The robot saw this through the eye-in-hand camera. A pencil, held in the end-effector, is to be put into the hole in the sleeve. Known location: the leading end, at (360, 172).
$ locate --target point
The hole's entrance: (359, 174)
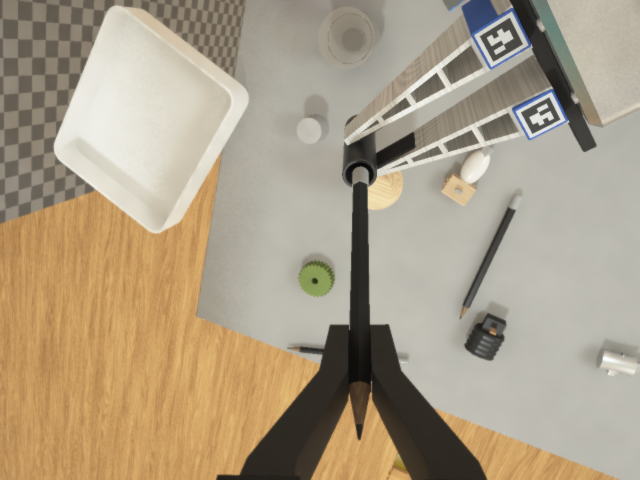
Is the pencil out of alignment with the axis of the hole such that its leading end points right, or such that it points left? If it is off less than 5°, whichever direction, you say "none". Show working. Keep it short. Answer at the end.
Leading end at (360, 172)
50 mm back along its center line: (360, 240)
If it were straight, that would be at (360, 240)
The difference has a component of 0.1 px left
At about 2.63 px/mm, that's 0.1 / 2.63 = 0.0 mm
Its tail end leans asin(0.0 / 50) = 0° that way
=> none
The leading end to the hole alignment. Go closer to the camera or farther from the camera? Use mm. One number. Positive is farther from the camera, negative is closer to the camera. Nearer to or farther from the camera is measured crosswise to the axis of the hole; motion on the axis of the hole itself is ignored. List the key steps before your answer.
Leading end at (360, 172), hole at (359, 174)
Gap along the axis ≈ 1.3 mm
Pushed straight in, it lands at (360, 171)
Its miss has a component of 3.9 px closer to the camera
Scale that way ≈ 1.88 px/mm
Offset = 3.9 / 1.88 = 2.1 mm
=> +2.1
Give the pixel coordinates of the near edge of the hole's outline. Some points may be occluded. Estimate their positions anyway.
(359, 162)
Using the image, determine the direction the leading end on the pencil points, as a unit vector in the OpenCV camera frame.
[0.06, -0.62, 0.78]
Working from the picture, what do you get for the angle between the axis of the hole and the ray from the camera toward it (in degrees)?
31
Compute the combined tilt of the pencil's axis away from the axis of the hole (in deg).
0
